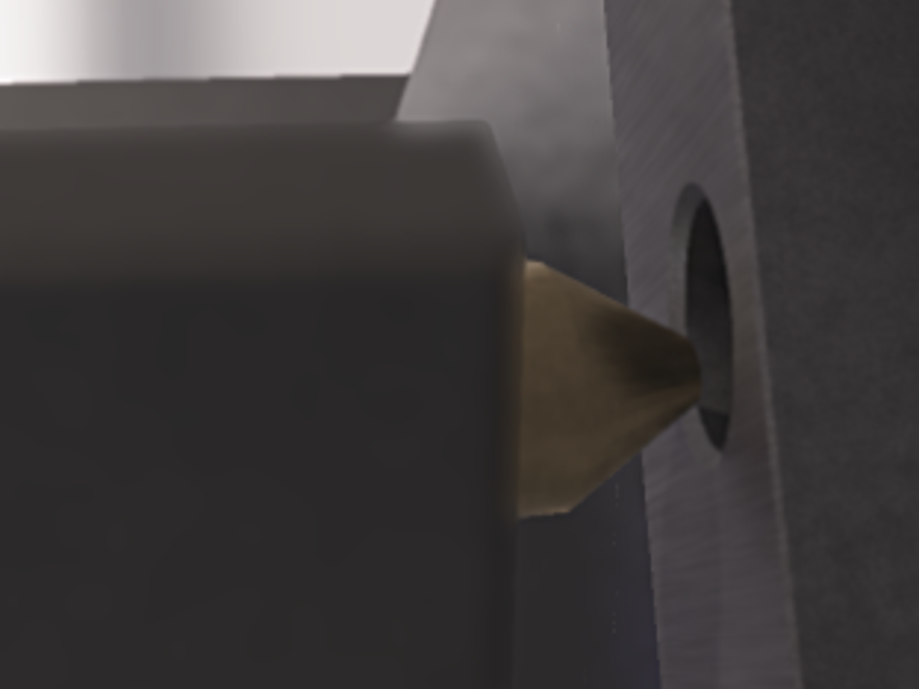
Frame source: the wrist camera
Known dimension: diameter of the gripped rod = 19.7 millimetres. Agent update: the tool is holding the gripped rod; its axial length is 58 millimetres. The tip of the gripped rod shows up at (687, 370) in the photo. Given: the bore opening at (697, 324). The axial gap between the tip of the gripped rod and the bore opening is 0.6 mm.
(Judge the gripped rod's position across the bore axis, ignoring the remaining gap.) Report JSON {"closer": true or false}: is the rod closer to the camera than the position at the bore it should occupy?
{"closer": false}

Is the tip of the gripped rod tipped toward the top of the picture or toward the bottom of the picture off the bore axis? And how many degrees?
Up, 4 deg

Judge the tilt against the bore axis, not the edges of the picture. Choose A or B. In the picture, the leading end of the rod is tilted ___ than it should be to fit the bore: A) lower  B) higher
B

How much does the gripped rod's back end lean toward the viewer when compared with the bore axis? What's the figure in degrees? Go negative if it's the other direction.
9

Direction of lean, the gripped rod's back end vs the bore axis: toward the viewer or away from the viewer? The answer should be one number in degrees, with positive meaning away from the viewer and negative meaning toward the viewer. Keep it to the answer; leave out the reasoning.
-9

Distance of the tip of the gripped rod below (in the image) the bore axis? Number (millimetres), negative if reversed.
3.7

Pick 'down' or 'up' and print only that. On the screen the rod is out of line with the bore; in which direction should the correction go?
up

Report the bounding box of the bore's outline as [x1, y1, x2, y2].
[669, 198, 729, 453]

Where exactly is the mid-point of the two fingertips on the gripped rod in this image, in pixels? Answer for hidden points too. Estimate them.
(217, 377)

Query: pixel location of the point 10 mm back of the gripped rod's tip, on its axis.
(568, 383)

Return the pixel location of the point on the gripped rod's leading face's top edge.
(683, 335)

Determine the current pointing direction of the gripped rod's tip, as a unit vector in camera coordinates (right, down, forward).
[0.99, -0.07, 0.15]

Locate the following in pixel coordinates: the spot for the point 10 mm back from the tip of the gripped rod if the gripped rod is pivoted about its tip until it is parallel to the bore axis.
(562, 373)

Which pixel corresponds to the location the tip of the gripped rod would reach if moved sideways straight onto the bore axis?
(690, 324)

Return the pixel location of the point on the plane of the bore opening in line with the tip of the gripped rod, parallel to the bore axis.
(695, 370)
